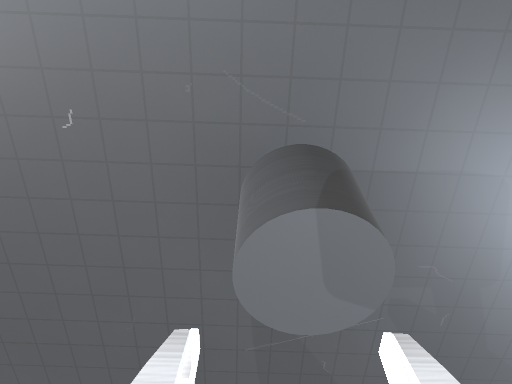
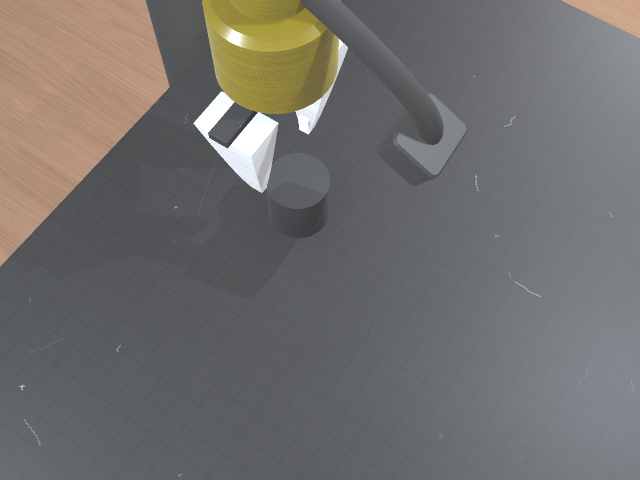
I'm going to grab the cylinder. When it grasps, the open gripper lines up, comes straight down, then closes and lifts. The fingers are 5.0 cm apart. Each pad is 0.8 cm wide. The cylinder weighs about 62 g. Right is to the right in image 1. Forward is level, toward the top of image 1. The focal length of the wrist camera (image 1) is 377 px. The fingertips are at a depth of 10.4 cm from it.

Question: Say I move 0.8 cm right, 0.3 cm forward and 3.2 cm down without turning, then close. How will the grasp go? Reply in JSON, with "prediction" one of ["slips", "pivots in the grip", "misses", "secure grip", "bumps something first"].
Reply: {"prediction": "secure grip"}
